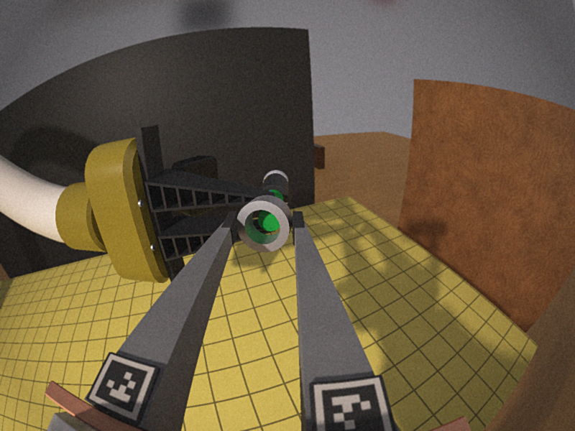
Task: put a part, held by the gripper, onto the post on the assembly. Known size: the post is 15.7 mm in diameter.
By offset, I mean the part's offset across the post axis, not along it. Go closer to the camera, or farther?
Farther.

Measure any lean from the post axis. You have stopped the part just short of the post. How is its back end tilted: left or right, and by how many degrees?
Left, 10°

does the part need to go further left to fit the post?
no

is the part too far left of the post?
yes

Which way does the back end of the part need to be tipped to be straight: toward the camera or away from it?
The back end needs to be tipped away from the camera.

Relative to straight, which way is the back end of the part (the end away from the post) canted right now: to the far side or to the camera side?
Camera side

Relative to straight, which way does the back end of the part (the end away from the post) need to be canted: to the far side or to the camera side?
Far side
